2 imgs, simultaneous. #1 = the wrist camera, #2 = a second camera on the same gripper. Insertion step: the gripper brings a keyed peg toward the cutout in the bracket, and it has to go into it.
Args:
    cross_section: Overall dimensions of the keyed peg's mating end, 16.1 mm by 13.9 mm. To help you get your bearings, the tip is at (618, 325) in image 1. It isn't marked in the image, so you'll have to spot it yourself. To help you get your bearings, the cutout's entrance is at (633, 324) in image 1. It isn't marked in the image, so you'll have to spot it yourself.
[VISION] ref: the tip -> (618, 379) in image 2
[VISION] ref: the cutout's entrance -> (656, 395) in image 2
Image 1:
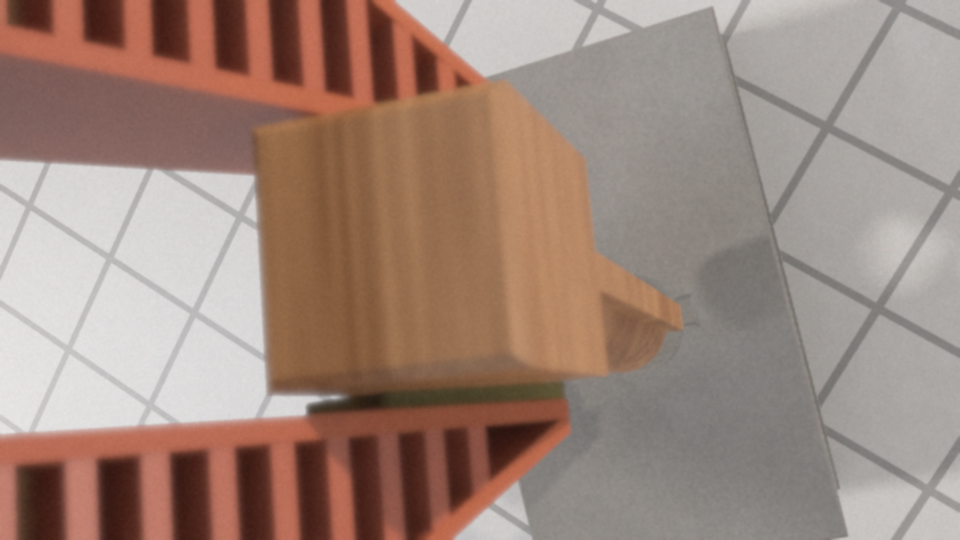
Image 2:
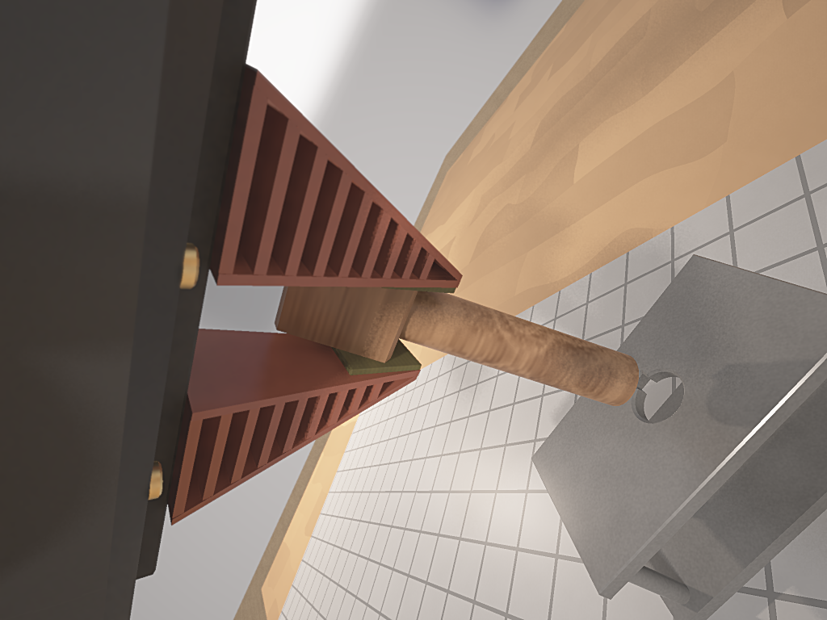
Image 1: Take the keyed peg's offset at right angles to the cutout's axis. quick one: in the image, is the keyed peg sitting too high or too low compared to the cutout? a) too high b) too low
a

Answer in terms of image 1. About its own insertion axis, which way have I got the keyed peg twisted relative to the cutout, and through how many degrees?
Clockwise, through 6 degrees.

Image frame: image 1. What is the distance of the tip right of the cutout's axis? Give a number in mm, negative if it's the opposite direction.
-0.4

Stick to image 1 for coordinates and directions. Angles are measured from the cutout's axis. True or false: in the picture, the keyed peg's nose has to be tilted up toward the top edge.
True

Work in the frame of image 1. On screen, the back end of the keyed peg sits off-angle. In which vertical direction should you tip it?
Down

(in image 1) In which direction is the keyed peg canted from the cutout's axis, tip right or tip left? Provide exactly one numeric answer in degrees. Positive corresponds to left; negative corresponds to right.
-2

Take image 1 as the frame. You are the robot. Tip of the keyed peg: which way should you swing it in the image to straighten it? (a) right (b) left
b

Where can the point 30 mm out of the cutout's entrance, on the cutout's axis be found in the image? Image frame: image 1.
(599, 351)

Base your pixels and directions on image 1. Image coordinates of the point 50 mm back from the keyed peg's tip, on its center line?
(524, 291)

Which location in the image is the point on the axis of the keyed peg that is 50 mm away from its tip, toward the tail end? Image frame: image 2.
(441, 321)

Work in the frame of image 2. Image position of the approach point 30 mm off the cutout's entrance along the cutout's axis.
(569, 345)

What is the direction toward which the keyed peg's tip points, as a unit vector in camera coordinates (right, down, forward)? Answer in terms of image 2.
[0.94, 0.31, 0.17]

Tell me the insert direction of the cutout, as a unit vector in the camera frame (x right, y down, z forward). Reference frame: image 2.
[0.86, 0.46, 0.23]

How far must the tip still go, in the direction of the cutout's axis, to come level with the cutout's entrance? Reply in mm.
12.2 mm

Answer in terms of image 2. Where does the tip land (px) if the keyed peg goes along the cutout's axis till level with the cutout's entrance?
(652, 399)

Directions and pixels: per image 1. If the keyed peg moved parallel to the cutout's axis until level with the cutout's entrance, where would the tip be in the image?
(631, 316)

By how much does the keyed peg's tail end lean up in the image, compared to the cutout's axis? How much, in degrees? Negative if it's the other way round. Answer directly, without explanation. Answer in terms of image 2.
-10

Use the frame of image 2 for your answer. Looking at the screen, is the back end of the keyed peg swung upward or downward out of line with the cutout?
downward
